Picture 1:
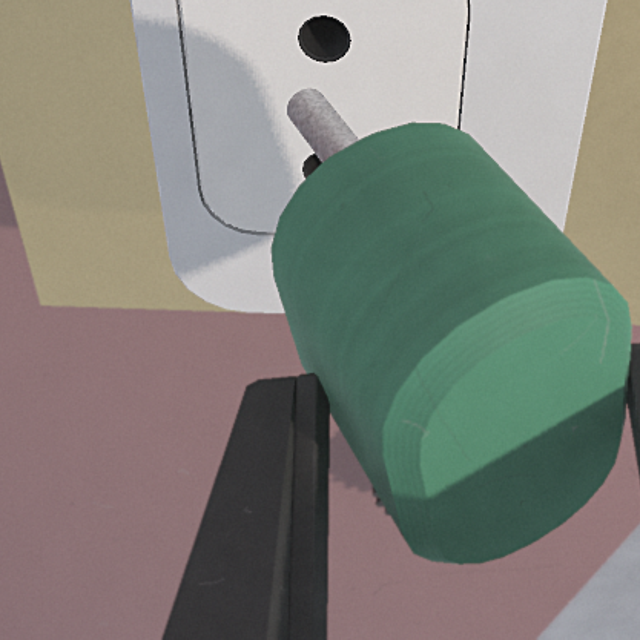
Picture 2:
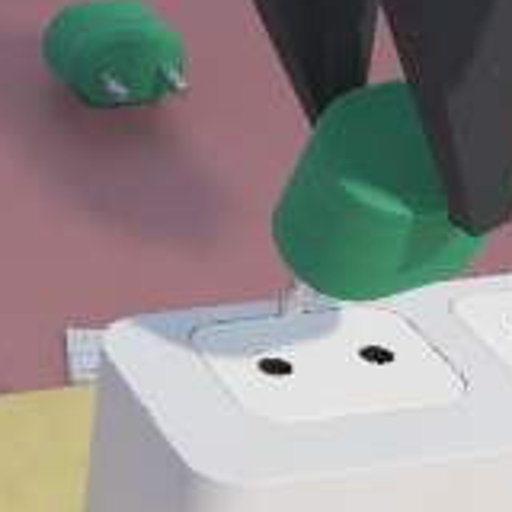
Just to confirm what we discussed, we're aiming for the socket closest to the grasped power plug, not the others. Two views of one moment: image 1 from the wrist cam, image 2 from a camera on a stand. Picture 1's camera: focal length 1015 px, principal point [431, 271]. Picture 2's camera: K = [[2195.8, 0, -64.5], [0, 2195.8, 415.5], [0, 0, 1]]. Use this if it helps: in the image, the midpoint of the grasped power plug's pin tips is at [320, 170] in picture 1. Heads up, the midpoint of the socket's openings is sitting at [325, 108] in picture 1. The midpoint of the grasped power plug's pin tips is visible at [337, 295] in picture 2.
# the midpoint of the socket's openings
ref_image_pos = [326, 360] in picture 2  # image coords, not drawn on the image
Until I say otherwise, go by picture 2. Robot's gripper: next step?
Tilt the grasped power plug's tail end 13° left and 24° away from the camera, pivoting on its tip. Twist it 10° clockwise, as seen from its tail end. Then slide it straight in.
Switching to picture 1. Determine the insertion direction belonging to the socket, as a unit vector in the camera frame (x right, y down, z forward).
[-0.01, -0.67, 0.74]
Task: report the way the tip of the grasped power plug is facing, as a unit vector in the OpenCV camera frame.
[-0.47, -0.61, 0.63]
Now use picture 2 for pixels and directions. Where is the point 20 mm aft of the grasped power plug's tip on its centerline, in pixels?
[378, 226]
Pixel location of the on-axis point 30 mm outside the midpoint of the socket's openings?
[352, 202]
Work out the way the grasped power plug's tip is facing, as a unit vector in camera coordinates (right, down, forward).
[-0.18, 0.51, 0.84]
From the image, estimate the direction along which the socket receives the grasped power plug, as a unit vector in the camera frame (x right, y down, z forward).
[-0.05, 0.85, 0.53]
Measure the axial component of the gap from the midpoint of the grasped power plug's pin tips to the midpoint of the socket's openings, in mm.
13
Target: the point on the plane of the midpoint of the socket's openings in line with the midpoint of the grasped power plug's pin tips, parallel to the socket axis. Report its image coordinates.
[326, 361]
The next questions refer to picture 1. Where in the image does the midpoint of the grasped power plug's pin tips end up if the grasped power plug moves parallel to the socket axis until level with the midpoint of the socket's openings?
[327, 108]
